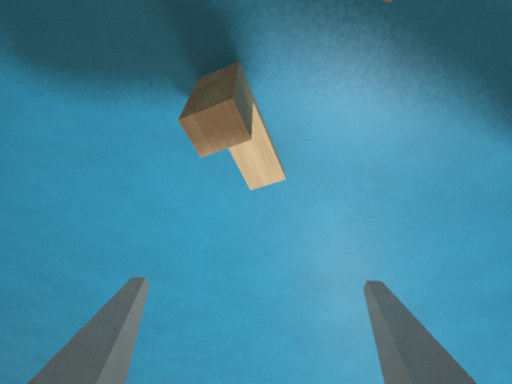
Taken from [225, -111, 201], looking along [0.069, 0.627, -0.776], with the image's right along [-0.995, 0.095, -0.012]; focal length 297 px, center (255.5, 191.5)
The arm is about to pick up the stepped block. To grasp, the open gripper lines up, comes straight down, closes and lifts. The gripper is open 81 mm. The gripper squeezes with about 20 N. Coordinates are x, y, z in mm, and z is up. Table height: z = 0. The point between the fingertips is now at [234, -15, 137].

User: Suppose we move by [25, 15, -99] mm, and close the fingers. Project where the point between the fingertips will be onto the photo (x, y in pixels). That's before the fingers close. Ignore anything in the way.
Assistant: [223, 169]

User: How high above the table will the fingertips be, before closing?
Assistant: 38 mm

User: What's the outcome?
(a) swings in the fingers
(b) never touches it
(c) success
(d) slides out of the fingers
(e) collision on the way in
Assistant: b
